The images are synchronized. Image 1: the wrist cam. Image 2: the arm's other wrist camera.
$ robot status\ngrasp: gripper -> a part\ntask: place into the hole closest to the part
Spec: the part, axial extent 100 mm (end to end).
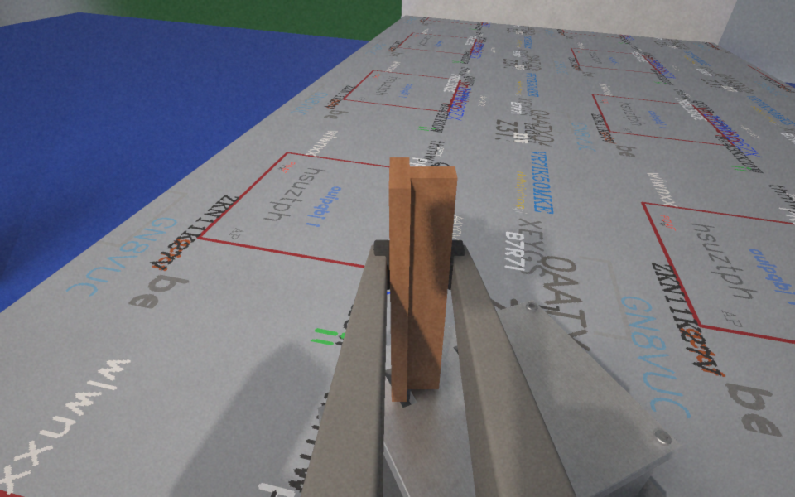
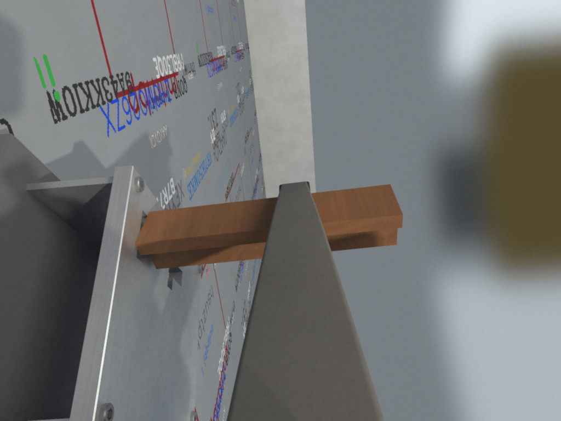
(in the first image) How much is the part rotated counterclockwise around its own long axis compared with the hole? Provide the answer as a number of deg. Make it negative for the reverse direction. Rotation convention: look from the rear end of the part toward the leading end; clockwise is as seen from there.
-25
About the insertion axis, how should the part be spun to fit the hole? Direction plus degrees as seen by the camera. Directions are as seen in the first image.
CCW 25°
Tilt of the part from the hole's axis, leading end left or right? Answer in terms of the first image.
Right
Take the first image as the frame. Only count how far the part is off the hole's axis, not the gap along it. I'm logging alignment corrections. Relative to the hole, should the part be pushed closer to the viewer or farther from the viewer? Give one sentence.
It should be pushed farther from the viewer.
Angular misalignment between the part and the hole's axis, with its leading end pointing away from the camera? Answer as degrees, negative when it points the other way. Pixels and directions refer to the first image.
1
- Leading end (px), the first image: [415, 381]
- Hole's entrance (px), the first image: [413, 381]
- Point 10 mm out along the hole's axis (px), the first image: [415, 365]
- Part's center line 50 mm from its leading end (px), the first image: [418, 295]
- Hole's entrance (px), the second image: [149, 243]
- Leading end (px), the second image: [150, 245]
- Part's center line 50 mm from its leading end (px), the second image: [270, 232]
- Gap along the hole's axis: 0.8 mm
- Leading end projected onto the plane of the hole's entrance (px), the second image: [148, 245]
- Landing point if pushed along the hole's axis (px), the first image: [414, 382]
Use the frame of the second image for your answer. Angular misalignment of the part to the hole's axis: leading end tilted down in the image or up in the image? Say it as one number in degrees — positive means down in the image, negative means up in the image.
2
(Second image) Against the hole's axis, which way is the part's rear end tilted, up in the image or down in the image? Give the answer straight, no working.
Up
